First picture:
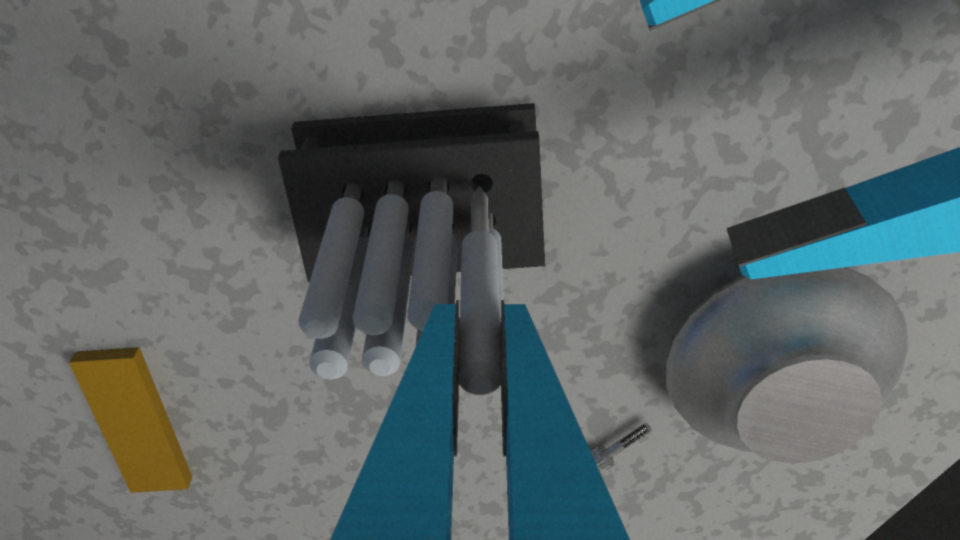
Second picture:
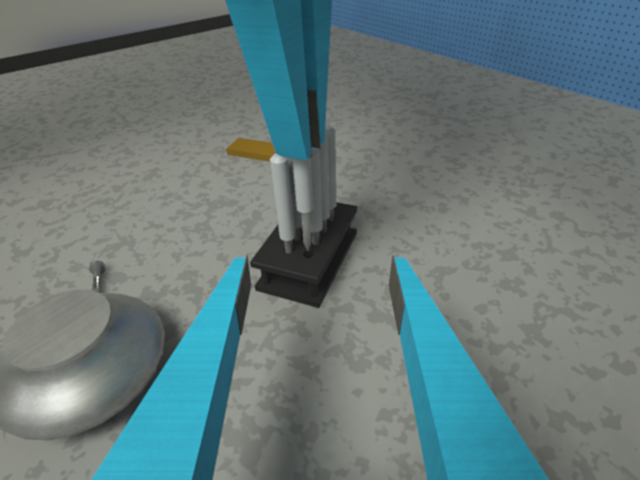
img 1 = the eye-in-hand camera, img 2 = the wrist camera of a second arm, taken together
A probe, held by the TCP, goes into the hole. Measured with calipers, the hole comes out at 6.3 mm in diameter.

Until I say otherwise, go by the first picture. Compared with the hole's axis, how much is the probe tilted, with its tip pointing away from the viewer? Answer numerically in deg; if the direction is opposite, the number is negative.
0.1

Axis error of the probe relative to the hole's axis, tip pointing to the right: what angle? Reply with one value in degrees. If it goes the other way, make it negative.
-0.1

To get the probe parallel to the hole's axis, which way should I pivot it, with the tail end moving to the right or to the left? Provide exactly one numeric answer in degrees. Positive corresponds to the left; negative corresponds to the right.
0.1

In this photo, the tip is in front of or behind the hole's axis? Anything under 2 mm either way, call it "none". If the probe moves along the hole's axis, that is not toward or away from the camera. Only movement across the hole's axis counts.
none

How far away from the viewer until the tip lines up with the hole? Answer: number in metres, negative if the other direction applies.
-0.0001
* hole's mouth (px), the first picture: (481, 183)
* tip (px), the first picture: (479, 187)
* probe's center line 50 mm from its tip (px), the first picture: (479, 291)
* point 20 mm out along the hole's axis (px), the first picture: (481, 219)
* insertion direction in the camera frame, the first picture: [0.00, -0.56, 0.83]
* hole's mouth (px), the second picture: (308, 254)
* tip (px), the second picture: (308, 250)
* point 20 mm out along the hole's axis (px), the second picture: (306, 227)
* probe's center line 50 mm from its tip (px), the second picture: (302, 176)
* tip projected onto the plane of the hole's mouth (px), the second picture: (308, 253)
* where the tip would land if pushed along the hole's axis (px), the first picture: (479, 184)
